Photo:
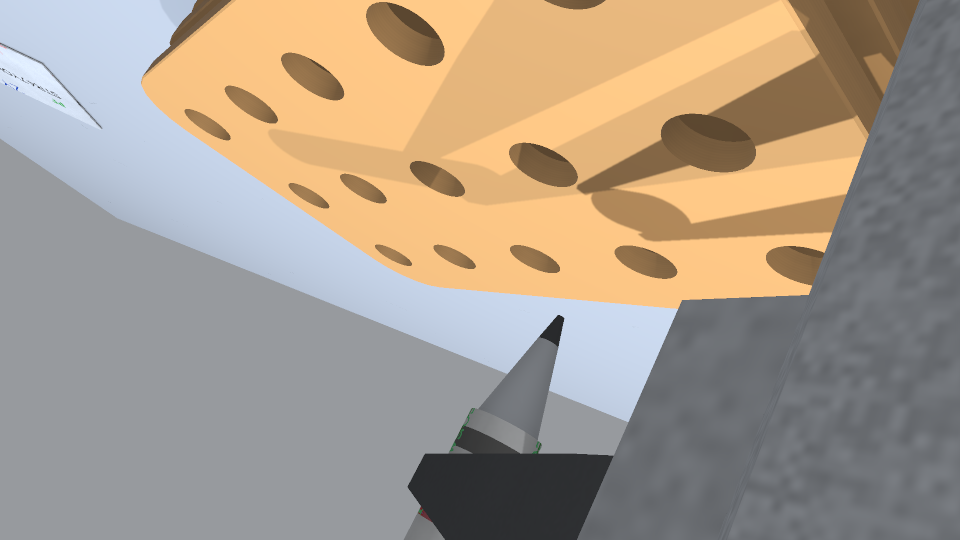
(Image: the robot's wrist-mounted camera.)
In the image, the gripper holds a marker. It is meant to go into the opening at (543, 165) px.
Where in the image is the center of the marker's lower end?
(561, 316)
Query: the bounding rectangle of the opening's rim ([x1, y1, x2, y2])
[509, 142, 577, 187]
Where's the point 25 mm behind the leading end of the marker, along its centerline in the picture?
(497, 444)
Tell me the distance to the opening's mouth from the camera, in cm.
13.0 cm
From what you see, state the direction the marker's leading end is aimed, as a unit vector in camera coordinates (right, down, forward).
[0.46, -0.84, 0.30]
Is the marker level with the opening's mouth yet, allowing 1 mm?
No
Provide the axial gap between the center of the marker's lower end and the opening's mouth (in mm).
24.2 mm
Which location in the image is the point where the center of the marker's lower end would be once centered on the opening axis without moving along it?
(488, 278)
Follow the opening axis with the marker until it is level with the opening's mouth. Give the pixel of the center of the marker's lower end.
(610, 203)
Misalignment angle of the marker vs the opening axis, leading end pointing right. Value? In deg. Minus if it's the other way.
+3
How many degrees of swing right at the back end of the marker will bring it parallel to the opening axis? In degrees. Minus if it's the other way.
+3
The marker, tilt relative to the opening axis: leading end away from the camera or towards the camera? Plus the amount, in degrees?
Away, 1°
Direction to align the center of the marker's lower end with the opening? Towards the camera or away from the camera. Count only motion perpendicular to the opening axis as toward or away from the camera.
Towards
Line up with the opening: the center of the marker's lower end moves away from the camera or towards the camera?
Towards
